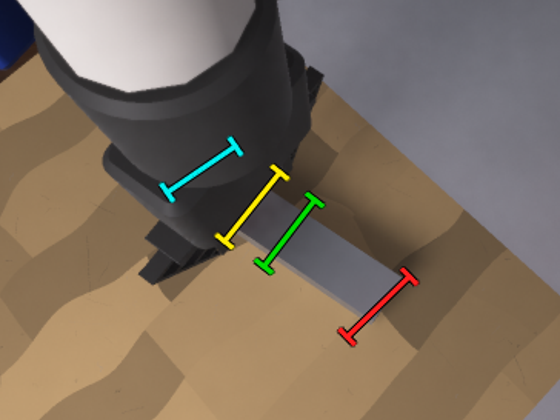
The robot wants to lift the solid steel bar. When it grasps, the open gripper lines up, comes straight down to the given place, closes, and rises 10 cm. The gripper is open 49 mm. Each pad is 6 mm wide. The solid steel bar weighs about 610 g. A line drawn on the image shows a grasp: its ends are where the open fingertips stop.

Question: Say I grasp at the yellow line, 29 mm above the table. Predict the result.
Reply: The fingers miss it, and close on air.
